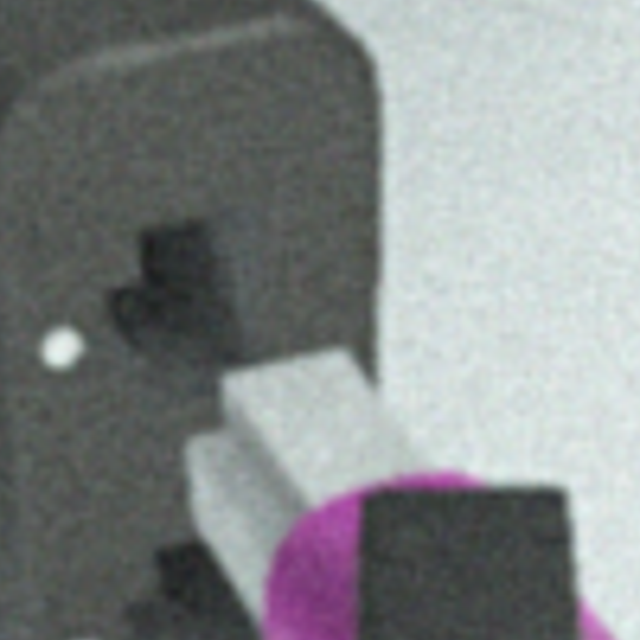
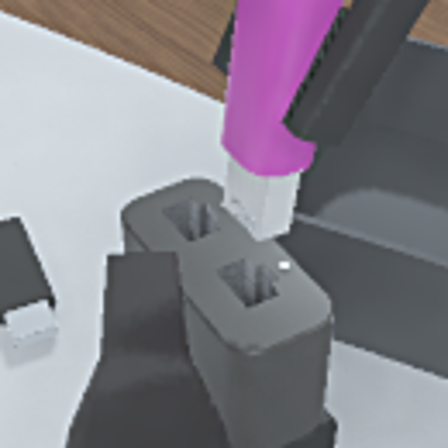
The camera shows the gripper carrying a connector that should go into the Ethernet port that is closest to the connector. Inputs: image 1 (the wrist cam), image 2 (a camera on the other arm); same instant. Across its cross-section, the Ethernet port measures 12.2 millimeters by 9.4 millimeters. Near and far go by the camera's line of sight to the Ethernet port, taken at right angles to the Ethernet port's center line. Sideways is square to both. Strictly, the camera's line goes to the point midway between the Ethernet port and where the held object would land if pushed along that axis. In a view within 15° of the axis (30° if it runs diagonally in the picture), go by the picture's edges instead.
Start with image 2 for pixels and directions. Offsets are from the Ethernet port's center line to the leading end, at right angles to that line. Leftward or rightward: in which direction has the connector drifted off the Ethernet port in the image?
Rightward
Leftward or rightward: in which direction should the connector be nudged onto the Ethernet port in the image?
Leftward
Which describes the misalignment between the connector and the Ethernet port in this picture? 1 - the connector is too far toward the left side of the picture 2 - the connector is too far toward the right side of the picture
2
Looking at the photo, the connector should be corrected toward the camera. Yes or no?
Yes
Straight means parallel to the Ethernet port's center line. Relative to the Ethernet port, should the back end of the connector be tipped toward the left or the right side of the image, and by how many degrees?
Toward the left side, 7 degrees
